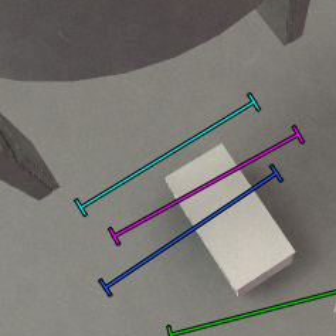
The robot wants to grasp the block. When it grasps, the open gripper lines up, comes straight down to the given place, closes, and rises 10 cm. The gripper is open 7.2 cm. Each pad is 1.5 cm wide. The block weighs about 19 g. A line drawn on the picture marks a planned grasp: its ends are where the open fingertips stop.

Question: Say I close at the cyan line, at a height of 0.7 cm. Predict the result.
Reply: The fingers miss it, and close on air.
